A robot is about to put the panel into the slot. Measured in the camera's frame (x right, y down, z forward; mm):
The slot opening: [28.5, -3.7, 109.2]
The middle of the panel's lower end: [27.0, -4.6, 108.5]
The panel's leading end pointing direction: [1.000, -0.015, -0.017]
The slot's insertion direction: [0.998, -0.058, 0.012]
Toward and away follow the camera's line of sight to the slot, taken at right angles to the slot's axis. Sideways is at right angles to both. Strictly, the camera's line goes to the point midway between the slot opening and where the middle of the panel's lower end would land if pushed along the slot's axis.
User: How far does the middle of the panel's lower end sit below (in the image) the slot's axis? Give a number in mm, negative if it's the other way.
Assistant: -1.0

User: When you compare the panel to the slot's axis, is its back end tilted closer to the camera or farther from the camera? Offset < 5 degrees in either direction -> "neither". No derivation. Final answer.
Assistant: neither

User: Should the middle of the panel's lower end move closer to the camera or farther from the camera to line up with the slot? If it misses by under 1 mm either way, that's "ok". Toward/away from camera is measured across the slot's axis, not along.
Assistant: ok

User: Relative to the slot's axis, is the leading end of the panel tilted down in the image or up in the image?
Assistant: down
